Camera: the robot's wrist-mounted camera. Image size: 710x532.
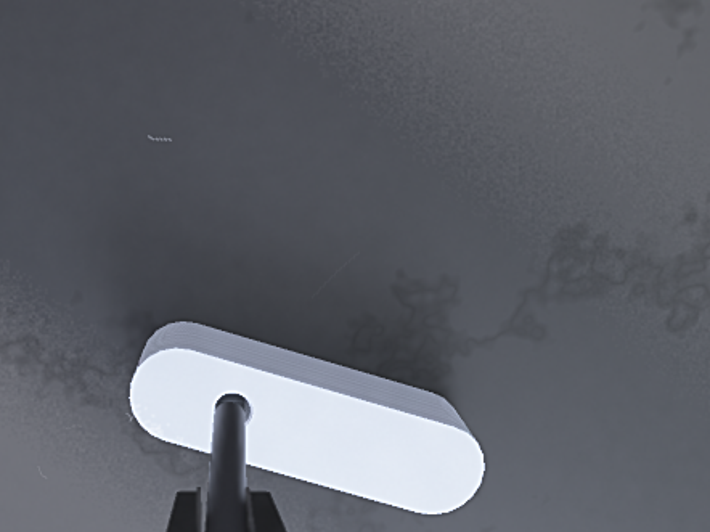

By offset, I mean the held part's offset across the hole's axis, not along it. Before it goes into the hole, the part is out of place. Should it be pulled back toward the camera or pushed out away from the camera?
Pushed out
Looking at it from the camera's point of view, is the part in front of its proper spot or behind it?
front
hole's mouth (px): (232, 411)
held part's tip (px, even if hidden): (229, 416)
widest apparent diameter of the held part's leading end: 26 px
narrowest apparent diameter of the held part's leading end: 25 px
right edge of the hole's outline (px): (250, 411)
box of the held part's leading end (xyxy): [216, 403, 242, 428]
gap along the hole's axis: 20.1 mm
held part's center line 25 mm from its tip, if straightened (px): (227, 462)
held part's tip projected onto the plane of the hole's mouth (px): (230, 386)
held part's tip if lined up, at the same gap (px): (231, 442)
